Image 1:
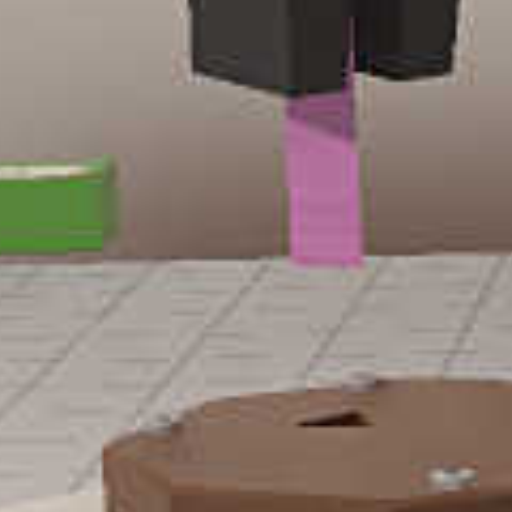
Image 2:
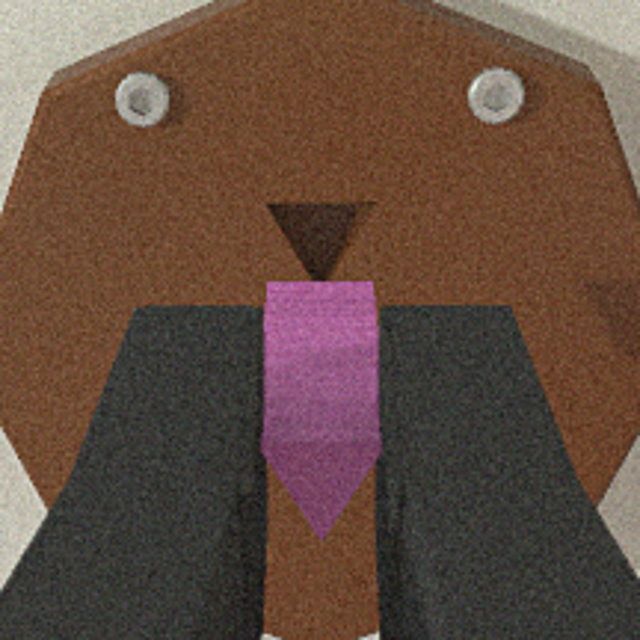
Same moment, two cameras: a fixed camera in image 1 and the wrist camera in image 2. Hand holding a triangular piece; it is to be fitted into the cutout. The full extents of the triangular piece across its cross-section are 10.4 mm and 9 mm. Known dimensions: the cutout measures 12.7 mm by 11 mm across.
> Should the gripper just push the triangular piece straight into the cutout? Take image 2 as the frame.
Yes. It's lined up and straight, so slide it straight in.
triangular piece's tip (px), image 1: (333, 263)
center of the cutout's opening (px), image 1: (341, 421)
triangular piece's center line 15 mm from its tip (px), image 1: (329, 158)
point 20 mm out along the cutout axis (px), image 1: (334, 282)
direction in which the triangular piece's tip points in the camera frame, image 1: [0.06, 0.99, 0.15]
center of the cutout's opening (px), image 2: (321, 233)
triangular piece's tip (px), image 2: (319, 309)
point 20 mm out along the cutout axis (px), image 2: (320, 297)
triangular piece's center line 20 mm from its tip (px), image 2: (320, 392)
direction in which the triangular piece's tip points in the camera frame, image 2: [0.05, -0.44, 0.90]
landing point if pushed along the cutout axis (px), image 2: (320, 235)
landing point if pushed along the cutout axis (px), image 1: (341, 421)
